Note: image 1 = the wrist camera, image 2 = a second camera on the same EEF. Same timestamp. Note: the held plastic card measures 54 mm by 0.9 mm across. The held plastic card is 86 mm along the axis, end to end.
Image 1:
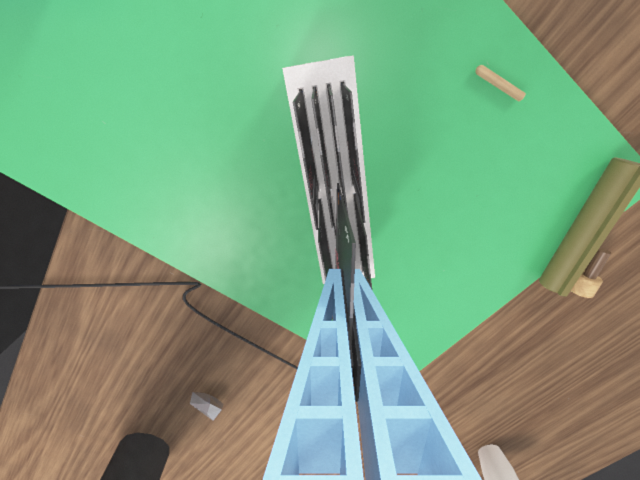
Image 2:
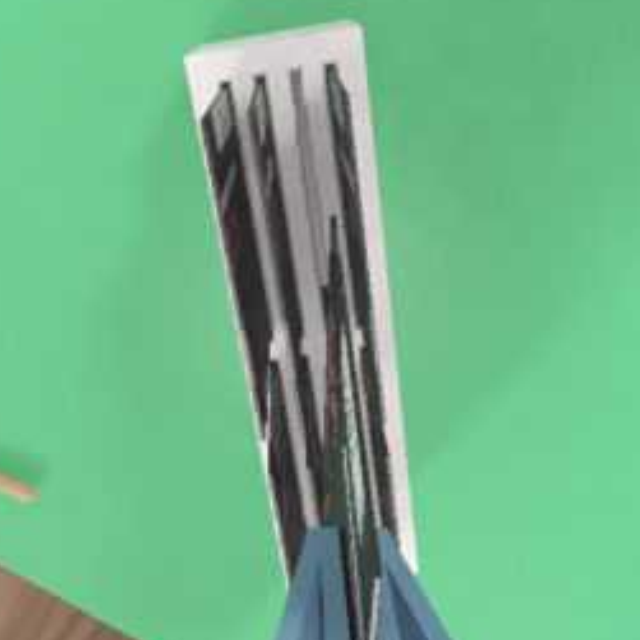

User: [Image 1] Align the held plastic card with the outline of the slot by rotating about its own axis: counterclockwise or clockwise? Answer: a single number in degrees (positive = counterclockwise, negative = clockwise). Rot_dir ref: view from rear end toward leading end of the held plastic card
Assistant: 9
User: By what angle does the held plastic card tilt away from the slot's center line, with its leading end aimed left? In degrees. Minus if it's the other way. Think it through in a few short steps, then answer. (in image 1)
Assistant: Leading end at (336, 235)
50 mm back along its center line: (342, 278)
If it were straight, that would be at (342, 296)
The difference has a component of 1.8 px right
At about 2.66 px/mm, that's 1.8 / 2.66 = 0.7 mm
Its rear end leans asin(0.7 / 50) = 1° that way, so its leading end points left
So: 1
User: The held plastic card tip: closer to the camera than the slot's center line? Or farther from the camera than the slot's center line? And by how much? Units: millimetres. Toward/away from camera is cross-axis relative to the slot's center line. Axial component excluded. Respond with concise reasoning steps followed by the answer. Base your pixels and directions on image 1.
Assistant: Image 1: leading end at (336, 235), slot at (337, 238)
Image 2: leading end at (328, 351), slot at (313, 209)
Let g be the gap along the axis, d the offset away from image 1's camera, and s the offset to the right in image 1
s ≈ -0.1 mm
In image 1 it looks -1.5 mm out along the axis: 0.47 g + 0.88 d = -1.5
In image 2 it looks 26.1 mm out along the axis: 0.22 g - 0.98 d - 0.04 s = 26.1
Solving: g = 32.9 mm, d = -19.3 mm
So: closer, 19.3 mm
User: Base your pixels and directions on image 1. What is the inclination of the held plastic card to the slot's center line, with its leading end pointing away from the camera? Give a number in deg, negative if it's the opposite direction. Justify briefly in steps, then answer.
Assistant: If it were straight, the held plastic card would be seen about 28° from end-on
It's seen about 19° from end-on
Its rear end leans 28 - 19 = 9° closer to the camera, so its leading end points farther from the camera
So: 9
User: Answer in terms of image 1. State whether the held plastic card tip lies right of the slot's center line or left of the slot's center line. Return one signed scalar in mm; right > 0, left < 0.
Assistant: -0.1
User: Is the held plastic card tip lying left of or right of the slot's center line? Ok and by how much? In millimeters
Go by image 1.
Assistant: left, 0.1 mm
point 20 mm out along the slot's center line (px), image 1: (338, 254)
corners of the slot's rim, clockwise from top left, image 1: (329, 198), (332, 197), (344, 273), (341, 274)
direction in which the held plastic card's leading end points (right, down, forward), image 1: [0.00, -0.33, 0.94]
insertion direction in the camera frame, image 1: [0.00, -0.47, 0.88]
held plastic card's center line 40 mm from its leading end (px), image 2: (339, 485)
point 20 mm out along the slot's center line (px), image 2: (316, 233)
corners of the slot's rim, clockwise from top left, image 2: (289, 73), (299, 71), (334, 328), (326, 329)
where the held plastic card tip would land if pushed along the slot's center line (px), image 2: (322, 297)
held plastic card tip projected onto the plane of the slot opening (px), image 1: (334, 210)
